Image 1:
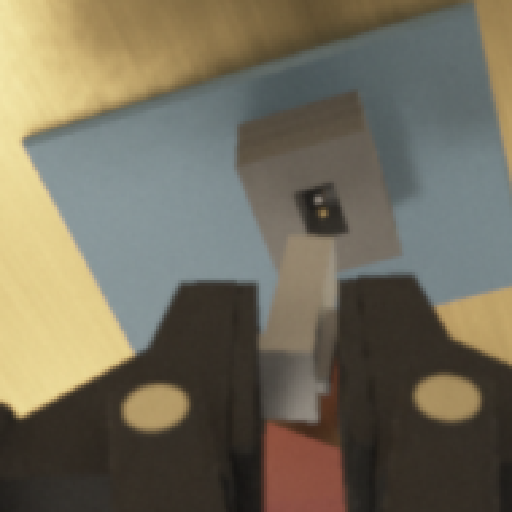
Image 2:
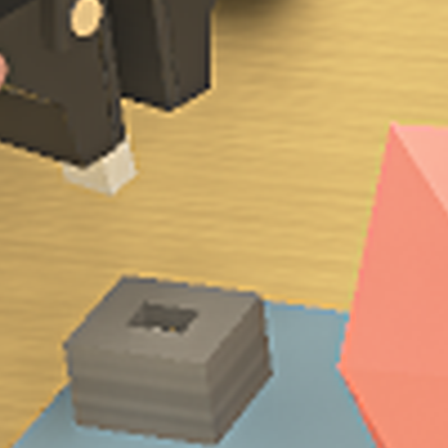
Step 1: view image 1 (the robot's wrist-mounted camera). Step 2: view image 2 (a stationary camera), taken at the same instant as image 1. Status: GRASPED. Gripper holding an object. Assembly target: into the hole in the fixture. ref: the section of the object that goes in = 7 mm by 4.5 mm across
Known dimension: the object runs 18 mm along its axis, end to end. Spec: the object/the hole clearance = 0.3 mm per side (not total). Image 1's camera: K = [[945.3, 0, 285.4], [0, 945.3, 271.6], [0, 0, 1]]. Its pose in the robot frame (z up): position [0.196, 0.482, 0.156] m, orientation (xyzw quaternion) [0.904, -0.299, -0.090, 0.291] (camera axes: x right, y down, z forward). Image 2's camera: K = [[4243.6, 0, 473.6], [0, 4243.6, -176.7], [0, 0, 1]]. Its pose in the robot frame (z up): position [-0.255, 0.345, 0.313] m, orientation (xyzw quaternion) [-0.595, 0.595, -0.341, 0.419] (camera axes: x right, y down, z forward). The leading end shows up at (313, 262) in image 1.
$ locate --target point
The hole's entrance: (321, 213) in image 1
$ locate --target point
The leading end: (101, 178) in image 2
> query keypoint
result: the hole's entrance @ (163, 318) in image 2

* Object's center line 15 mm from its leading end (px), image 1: (291, 364)
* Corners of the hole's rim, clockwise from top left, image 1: (292, 193), (332, 181), (349, 232), (310, 243)
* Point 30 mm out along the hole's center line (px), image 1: (334, 380)
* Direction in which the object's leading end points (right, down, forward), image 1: [0.15, -0.62, 0.77]
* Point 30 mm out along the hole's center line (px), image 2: (130, 91)
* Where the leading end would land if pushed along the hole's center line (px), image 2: (121, 312)
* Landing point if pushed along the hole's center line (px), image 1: (308, 175)

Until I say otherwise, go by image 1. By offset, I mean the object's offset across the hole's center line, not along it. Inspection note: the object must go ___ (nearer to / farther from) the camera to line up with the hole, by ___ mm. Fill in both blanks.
Farther from, 5 mm

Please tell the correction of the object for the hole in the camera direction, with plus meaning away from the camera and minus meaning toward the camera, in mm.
+5 mm

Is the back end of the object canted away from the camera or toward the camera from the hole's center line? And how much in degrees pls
Away, 3°

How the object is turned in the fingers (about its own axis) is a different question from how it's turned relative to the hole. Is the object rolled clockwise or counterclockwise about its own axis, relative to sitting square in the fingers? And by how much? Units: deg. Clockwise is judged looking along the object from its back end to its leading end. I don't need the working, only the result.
Counterclockwise, 2°

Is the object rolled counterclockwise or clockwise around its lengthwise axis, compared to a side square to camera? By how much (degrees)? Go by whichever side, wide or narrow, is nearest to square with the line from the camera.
Counterclockwise, 13°

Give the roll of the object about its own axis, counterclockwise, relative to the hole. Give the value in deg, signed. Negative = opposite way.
-14

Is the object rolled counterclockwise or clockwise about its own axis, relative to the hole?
Clockwise

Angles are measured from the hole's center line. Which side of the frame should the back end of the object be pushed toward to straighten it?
Right

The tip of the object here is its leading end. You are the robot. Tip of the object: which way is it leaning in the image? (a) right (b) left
a

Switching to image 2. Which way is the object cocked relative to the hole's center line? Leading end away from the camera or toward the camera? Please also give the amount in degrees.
Away, 9°

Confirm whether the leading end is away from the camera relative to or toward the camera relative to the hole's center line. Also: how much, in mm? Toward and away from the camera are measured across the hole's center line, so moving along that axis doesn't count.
Away, 3 mm

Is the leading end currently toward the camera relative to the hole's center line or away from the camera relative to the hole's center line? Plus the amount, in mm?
Away, 3 mm
